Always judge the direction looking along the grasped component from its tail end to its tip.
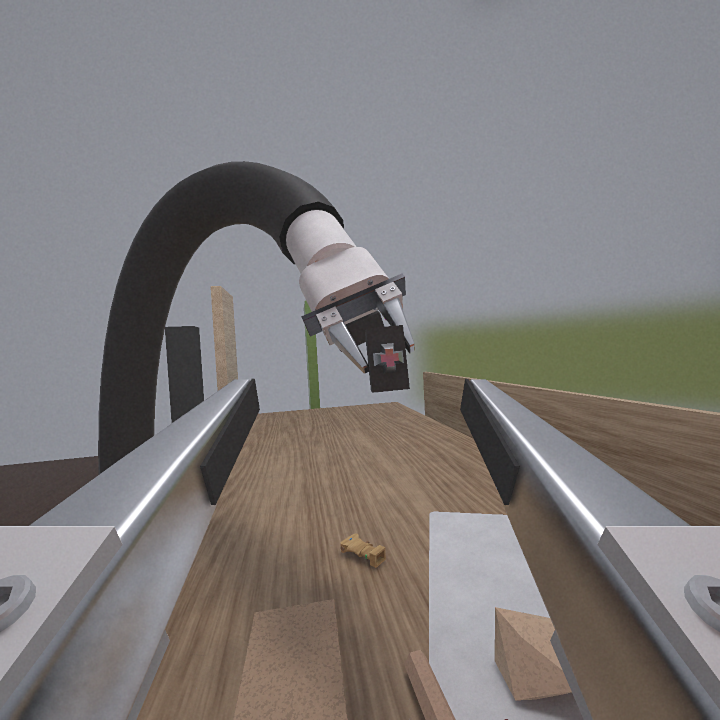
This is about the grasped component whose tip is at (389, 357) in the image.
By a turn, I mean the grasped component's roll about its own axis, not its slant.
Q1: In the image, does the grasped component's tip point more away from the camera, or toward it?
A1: Toward

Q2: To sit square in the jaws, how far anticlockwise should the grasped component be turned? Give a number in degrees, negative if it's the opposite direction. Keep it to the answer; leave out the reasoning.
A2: -19

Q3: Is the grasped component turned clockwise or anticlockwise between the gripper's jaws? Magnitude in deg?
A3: 19° anticlockwise
